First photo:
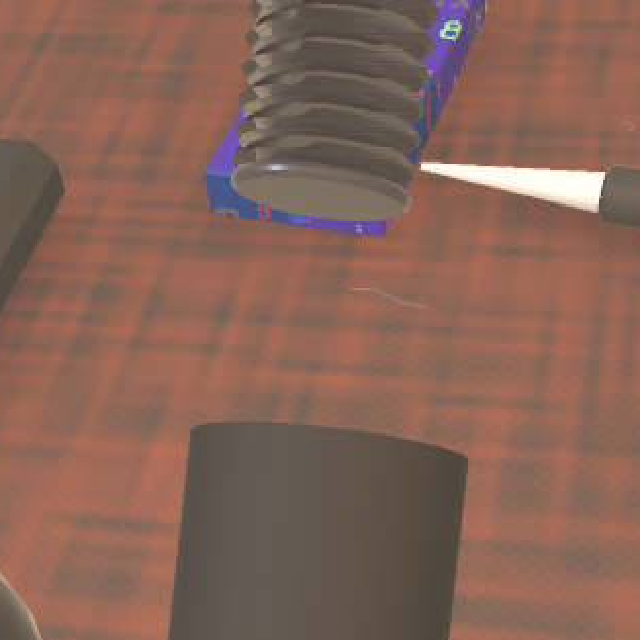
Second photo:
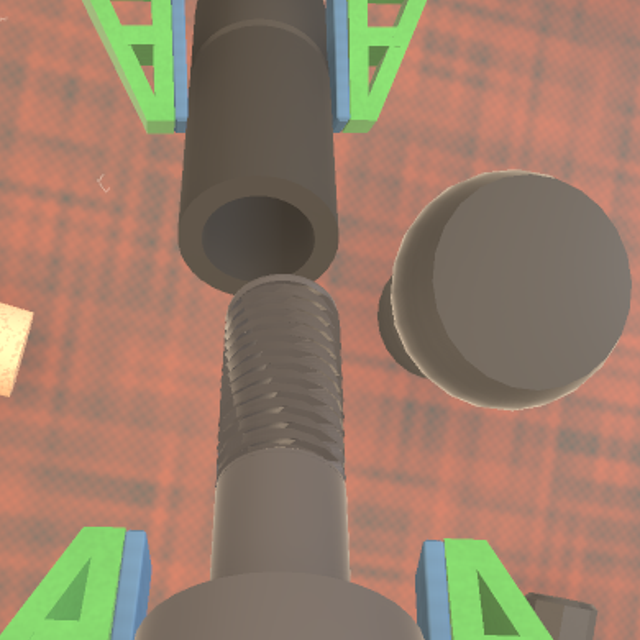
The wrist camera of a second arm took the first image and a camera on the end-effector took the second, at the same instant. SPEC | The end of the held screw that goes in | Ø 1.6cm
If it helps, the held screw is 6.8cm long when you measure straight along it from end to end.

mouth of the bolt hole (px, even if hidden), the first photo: (329, 447)
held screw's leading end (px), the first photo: (319, 200)
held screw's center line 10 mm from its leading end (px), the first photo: (335, 79)
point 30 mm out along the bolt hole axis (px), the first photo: (367, 110)
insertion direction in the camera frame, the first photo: [-0.11, 0.99, 0.01]
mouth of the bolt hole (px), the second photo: (258, 240)
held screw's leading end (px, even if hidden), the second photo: (282, 315)
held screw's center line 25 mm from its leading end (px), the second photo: (281, 449)
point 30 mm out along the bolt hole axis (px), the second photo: (256, 390)
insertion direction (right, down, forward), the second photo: [0.00, -0.80, 0.61]
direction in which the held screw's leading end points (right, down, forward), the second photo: [0.01, -0.74, 0.68]
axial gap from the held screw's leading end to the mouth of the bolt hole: 20 mm
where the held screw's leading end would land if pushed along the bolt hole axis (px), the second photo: (281, 218)
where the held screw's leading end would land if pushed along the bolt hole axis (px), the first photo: (293, 436)
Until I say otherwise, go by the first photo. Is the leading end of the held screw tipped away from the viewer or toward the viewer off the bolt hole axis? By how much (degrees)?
away, 5°
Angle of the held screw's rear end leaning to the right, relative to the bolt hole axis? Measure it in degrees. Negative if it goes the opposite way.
1
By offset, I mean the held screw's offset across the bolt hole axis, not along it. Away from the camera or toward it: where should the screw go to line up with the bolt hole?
Away from it
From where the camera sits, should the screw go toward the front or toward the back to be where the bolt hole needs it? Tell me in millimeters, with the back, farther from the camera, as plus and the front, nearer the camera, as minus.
+5 mm
